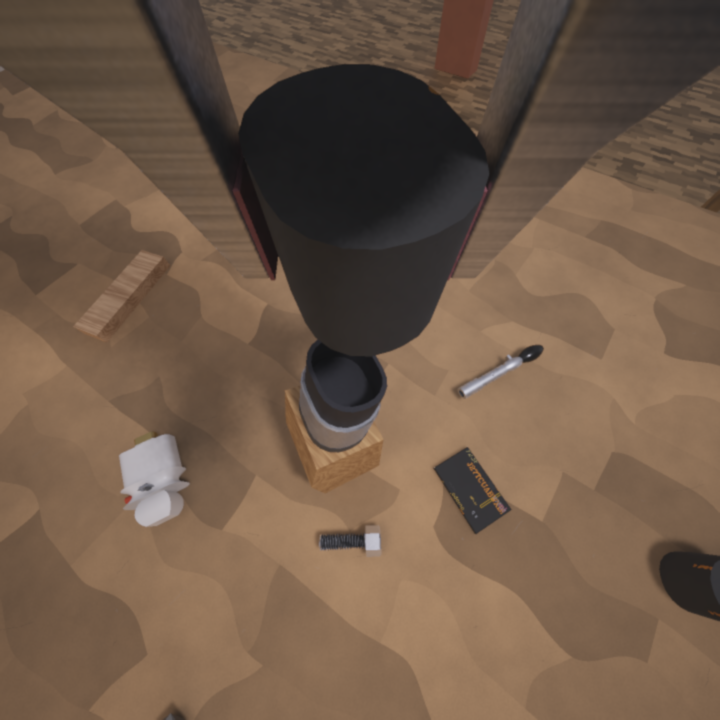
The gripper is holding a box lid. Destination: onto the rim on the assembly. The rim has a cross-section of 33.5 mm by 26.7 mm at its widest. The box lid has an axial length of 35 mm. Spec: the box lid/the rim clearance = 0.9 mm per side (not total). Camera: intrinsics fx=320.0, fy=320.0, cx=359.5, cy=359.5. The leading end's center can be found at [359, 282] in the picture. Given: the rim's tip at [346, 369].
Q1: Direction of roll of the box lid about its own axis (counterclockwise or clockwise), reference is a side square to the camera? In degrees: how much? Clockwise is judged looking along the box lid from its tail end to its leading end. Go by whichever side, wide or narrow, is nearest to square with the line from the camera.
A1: counterclockwise, 25°

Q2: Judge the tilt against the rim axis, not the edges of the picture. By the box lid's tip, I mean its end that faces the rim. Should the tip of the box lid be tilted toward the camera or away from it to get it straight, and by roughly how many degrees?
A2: Toward the camera, 12°

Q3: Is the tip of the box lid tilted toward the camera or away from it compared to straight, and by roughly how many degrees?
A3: Away from the camera, 12°

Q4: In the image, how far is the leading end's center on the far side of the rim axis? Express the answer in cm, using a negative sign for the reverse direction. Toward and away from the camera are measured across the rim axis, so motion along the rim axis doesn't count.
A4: -0.18

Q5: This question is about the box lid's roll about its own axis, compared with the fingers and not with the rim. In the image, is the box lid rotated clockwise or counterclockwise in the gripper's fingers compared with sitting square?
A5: counterclockwise

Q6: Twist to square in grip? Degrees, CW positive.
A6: +25°

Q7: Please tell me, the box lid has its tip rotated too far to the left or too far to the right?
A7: Too far to the right.
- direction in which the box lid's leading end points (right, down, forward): [0.00, 0.37, 0.93]
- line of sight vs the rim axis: 31°
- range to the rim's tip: 11.9 cm
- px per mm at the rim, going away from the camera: 2.3
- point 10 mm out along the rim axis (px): [351, 355]
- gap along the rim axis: 4.54 cm
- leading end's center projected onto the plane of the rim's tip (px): [337, 371]
